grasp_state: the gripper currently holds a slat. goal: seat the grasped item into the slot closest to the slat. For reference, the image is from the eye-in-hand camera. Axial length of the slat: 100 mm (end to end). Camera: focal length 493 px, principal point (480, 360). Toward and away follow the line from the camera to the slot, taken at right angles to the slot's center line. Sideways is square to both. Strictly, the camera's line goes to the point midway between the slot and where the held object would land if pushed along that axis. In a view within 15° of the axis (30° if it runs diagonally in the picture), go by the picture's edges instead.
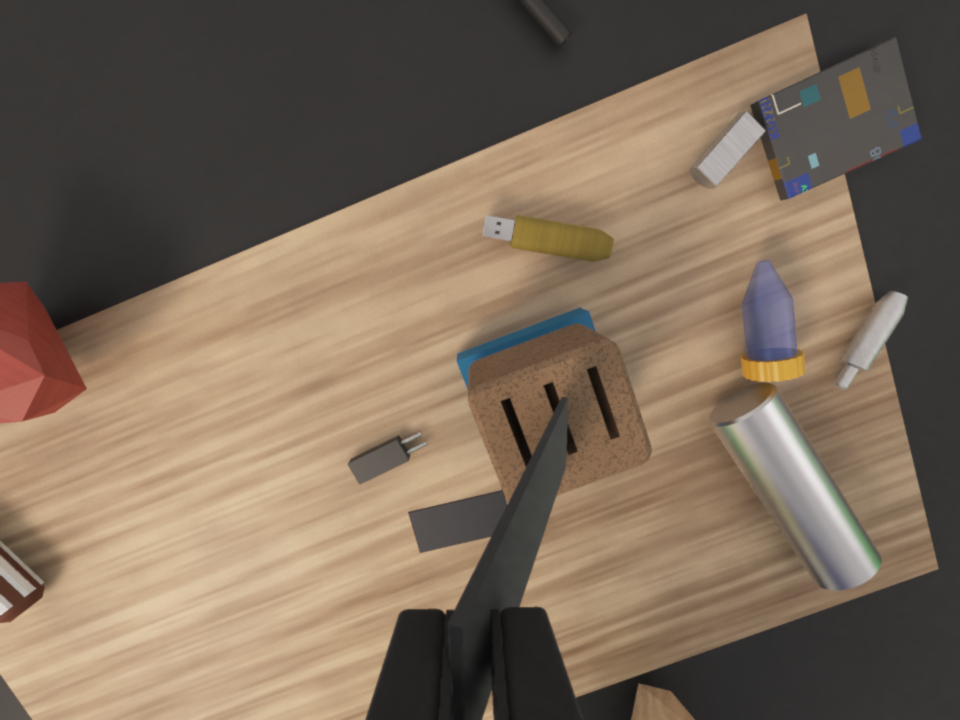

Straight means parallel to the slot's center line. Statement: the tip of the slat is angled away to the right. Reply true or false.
true
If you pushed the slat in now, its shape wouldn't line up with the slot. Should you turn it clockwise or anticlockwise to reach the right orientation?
Turn it anticlockwise.
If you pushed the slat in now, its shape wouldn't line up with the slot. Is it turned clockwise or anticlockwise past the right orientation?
It's turned clockwise past it.
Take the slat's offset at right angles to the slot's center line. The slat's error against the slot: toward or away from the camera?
Away
